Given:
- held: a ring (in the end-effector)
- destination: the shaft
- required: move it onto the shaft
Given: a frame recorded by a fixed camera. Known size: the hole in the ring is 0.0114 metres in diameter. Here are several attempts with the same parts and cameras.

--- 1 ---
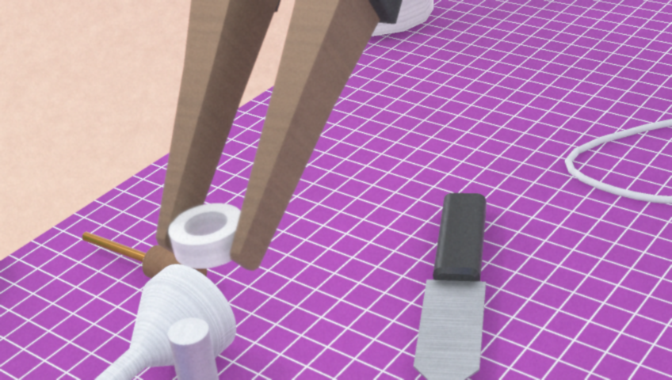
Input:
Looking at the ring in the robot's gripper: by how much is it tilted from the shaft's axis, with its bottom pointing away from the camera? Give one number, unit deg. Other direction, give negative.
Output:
-3
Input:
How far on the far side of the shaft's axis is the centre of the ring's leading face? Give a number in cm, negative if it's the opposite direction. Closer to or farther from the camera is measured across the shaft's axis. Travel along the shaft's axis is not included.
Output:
0.6
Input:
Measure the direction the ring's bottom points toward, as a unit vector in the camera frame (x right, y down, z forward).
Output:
[0.15, 0.85, 0.50]

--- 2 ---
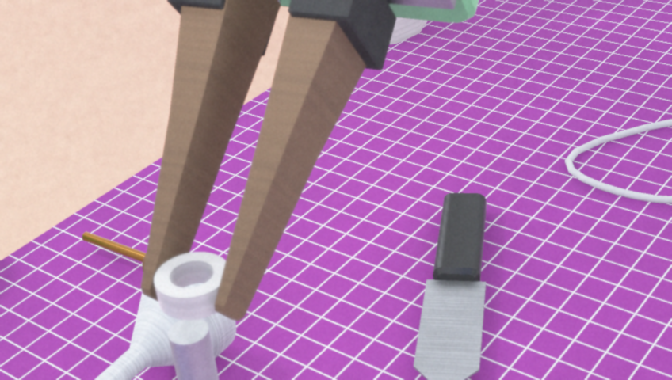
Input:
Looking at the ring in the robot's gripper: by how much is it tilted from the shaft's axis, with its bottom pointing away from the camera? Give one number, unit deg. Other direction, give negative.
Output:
0
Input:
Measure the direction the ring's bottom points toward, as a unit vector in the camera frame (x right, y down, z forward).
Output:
[0.09, 0.84, 0.54]

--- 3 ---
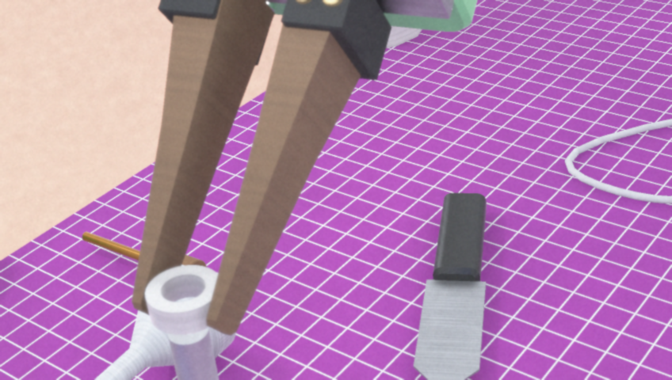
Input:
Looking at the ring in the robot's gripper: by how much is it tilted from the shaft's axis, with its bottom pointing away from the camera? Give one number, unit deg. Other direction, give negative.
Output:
0
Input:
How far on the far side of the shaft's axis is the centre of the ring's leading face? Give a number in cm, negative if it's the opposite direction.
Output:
-0.4
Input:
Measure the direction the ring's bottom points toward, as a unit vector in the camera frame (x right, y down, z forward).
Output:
[0.09, 0.84, 0.54]

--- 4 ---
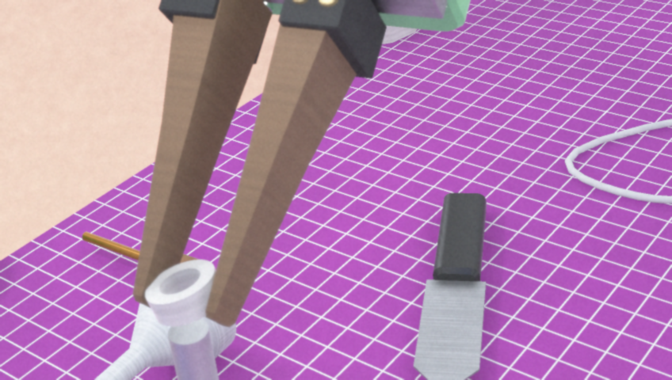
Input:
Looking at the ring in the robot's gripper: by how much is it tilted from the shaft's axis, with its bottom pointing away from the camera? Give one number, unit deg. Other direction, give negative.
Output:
-9
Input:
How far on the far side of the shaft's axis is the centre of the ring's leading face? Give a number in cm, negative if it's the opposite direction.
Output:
0.2
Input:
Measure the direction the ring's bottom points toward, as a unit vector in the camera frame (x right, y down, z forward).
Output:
[0.32, 0.84, 0.43]

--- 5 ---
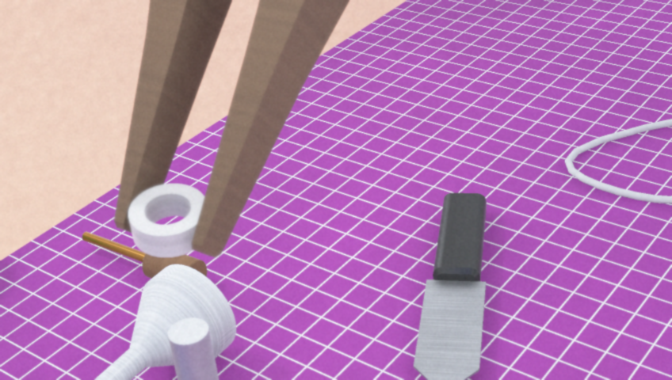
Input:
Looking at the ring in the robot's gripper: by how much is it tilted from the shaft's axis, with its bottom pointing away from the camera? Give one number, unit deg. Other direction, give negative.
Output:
9
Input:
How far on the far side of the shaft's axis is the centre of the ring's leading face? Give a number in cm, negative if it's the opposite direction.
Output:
0.1
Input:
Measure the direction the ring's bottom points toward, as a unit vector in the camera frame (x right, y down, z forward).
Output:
[0.03, 0.76, 0.65]

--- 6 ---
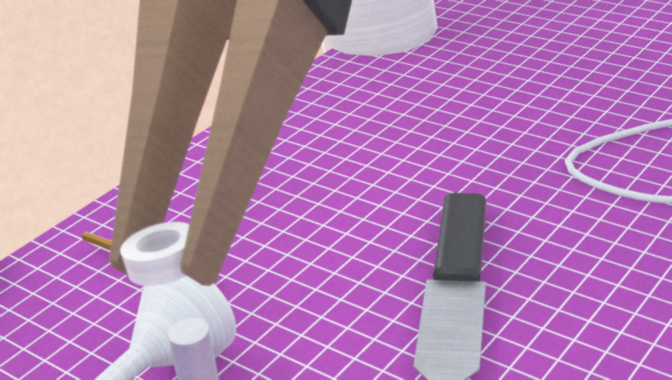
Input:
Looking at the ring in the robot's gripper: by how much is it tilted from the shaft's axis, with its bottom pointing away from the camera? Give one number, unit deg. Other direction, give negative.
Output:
-8
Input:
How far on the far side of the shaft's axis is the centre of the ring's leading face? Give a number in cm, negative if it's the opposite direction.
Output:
0.2
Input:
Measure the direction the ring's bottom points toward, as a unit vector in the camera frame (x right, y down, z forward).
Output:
[0.19, 0.88, 0.43]

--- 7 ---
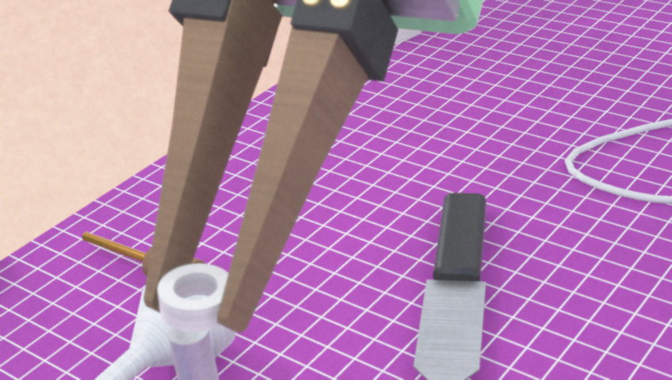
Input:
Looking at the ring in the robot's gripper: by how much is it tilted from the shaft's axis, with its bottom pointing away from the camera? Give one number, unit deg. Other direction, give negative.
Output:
1
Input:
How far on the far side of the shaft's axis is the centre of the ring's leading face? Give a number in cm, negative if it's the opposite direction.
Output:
-0.1
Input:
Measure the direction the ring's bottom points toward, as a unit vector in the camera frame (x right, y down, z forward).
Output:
[0.00, 0.84, 0.54]

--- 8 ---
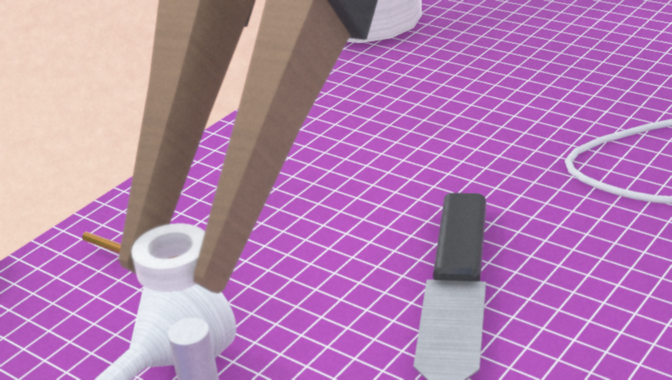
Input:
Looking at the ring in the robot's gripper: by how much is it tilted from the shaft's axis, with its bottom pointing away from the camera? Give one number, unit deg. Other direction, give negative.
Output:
0
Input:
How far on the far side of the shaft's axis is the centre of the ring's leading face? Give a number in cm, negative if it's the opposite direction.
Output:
0.0
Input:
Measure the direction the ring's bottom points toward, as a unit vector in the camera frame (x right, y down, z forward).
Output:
[0.09, 0.84, 0.54]
